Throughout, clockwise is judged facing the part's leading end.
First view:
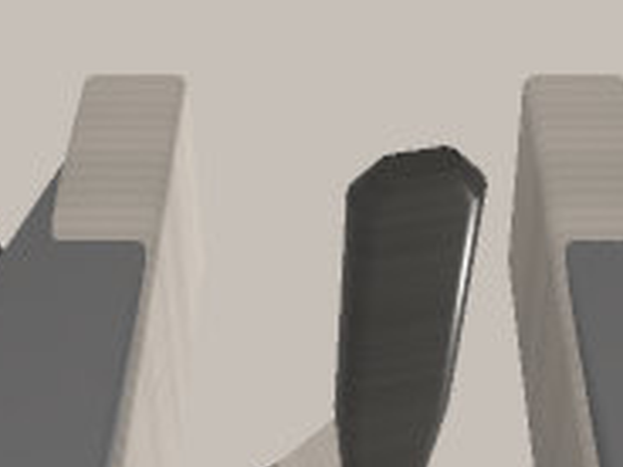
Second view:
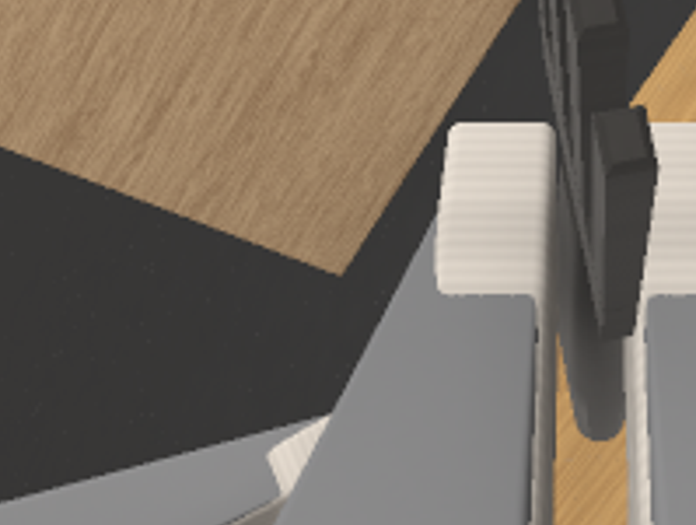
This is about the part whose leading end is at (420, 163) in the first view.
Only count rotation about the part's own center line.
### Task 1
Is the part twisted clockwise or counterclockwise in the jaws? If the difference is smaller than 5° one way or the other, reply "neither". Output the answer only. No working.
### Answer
Clockwise
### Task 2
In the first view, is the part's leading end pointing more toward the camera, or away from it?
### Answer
Toward
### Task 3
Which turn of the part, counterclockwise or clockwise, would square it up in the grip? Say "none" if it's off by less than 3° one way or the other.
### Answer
Counterclockwise
